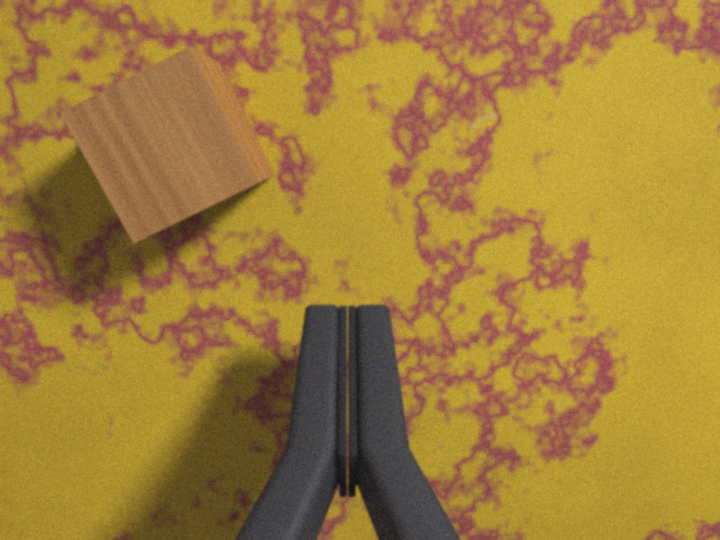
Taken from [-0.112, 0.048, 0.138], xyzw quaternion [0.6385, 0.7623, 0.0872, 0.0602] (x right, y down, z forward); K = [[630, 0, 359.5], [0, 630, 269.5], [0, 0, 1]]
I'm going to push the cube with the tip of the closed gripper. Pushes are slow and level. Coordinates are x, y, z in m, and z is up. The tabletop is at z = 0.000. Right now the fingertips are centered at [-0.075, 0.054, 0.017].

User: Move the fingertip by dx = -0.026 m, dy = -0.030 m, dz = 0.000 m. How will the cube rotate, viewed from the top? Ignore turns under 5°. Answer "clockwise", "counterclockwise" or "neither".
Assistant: counterclockwise

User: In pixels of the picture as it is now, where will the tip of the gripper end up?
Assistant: [215, 172]
